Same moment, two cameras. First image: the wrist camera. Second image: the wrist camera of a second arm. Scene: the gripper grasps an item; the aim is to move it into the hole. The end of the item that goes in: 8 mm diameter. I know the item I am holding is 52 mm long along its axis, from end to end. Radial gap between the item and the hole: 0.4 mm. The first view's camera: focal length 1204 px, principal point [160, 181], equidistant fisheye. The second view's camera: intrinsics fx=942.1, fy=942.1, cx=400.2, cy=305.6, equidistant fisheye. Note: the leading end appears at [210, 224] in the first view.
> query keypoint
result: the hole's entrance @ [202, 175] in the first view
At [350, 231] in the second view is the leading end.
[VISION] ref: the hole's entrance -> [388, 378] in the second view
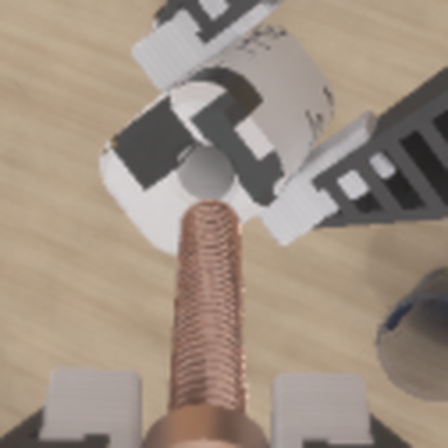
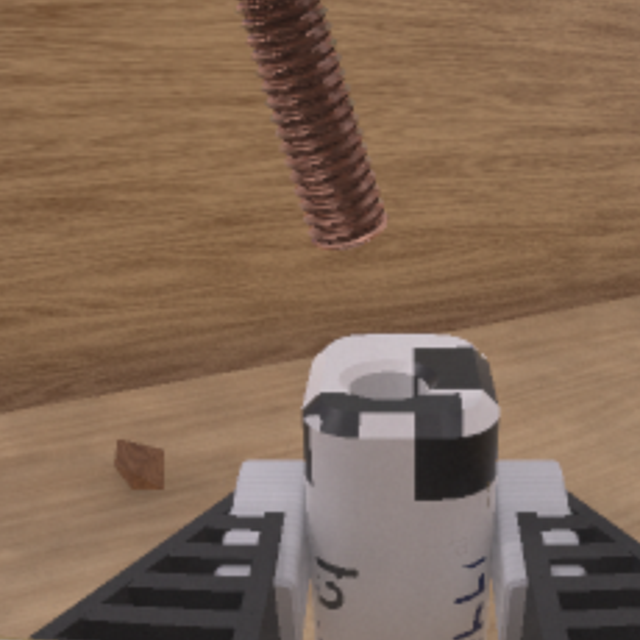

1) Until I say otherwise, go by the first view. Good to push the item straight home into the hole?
No. Tilt the item's rear end 18° left and 3° toward the top of the picture, pivoting on its leading end. Shift the item 8 mm left and 2 mm toward the bottom of the picture. Then push it straight in.
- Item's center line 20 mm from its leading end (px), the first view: [208, 309]
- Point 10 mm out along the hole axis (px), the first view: [178, 202]
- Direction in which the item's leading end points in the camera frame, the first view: [0.05, -0.45, 0.89]
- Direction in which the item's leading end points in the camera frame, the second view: [0.25, 0.82, 0.51]
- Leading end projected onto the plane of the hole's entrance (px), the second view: [353, 405]
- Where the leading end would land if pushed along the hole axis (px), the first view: [253, 170]
